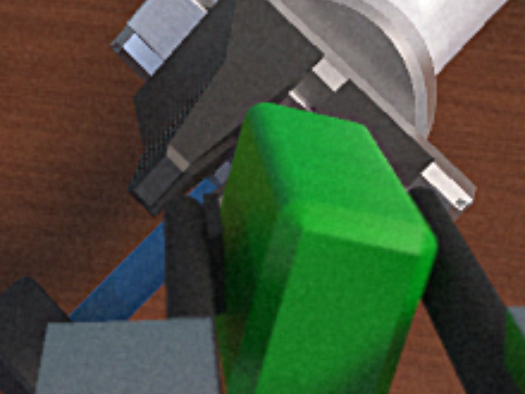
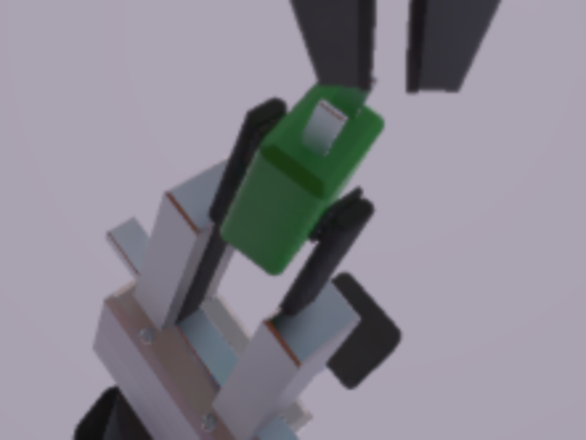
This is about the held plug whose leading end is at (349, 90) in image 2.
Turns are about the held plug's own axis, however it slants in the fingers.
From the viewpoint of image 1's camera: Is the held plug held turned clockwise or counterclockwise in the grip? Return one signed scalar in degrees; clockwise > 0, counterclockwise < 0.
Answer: 15.6
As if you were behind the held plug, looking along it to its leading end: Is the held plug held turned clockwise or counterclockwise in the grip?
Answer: clockwise
